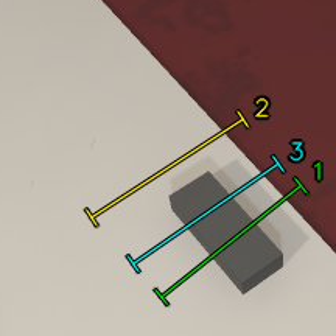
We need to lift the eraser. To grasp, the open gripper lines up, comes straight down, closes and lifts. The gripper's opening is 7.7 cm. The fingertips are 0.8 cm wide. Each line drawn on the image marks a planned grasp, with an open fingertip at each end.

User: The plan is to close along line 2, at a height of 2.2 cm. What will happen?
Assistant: The fingers miss it, and close on air.
